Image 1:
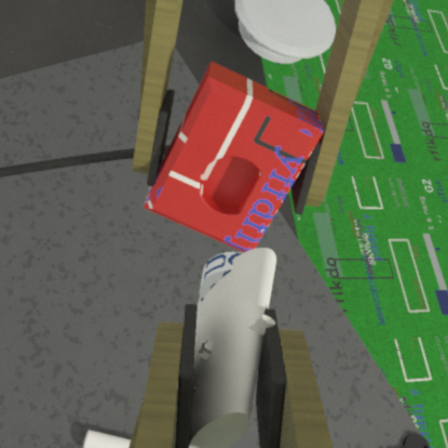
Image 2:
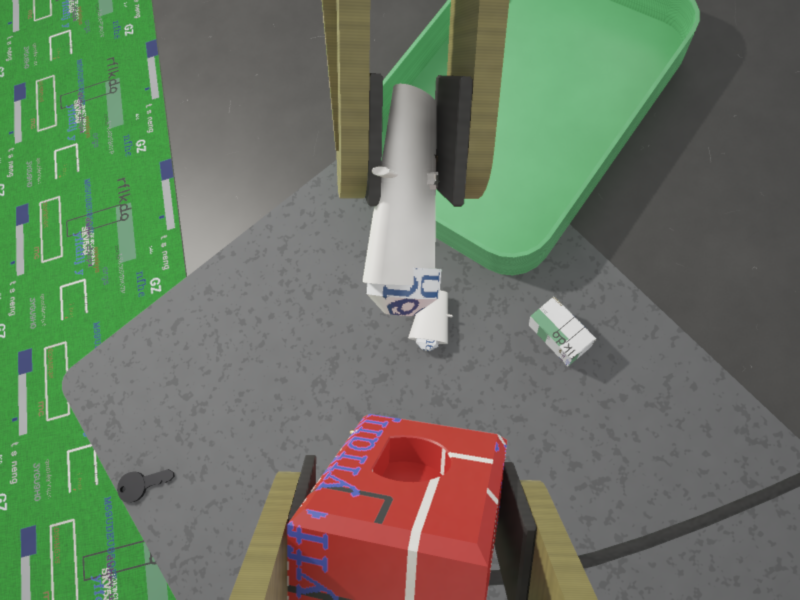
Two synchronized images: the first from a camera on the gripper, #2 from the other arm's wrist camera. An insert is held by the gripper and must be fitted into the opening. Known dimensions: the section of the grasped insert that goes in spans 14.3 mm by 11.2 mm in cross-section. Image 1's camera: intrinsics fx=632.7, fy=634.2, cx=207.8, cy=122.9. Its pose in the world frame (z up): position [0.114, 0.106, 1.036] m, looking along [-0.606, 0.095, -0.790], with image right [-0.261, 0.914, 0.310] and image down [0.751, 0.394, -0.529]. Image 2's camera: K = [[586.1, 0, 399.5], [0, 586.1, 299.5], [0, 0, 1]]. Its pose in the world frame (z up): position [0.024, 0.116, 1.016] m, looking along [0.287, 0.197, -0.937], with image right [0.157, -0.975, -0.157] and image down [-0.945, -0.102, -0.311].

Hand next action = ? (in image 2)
Swing the insert's back end 11° closer to the camera, pivoting on its tip. Twist it 8° counterclockwise, as seen from its back end. Shift the insert 3.1 mm right and 5.3 mm closer to the camera. Then push it straight in.
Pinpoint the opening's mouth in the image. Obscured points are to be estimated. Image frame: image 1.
(231, 186)
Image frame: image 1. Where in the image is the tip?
(237, 265)
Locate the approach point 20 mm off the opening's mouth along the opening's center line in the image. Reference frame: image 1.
(229, 227)
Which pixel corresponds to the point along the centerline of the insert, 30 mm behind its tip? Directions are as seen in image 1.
(223, 386)
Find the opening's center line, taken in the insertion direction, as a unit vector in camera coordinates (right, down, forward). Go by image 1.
[0.05, -0.35, 0.93]
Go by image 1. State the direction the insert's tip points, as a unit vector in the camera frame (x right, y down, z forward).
[0.12, -0.51, 0.85]
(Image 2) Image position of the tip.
(398, 313)
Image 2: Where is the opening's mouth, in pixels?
(407, 456)
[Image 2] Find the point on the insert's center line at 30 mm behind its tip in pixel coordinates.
(411, 148)
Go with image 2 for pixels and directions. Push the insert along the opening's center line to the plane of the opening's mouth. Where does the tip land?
(392, 442)
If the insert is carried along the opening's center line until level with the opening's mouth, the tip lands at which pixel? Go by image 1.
(238, 207)
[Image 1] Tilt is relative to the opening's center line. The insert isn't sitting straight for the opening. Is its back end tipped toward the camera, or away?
Away
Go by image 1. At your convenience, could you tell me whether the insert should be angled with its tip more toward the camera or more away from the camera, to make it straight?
Away
